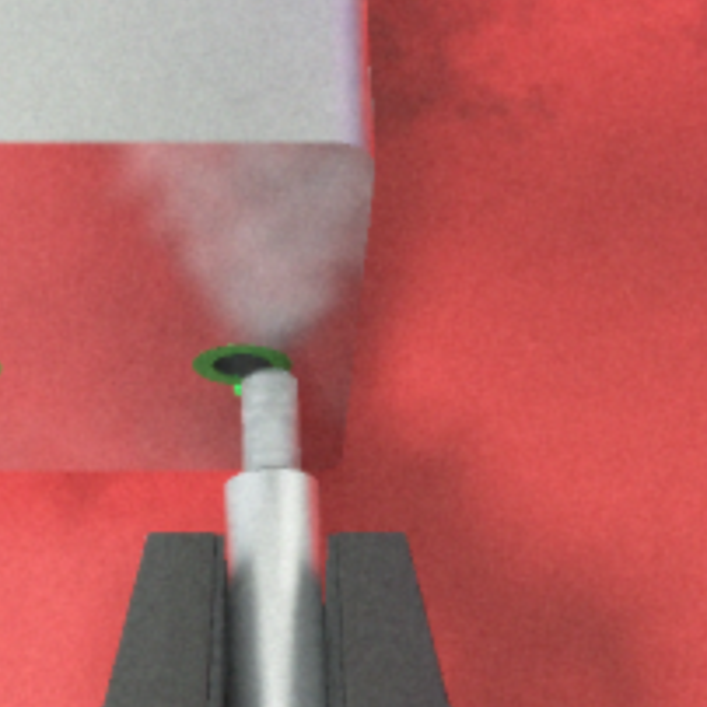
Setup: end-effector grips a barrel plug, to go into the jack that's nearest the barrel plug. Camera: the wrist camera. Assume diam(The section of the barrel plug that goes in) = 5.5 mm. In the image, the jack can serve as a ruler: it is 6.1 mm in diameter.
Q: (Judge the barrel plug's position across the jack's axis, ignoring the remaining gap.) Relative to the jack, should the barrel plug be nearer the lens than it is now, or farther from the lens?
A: Farther
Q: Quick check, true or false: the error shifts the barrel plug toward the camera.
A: True
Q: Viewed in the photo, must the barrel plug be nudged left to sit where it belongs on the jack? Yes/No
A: Yes
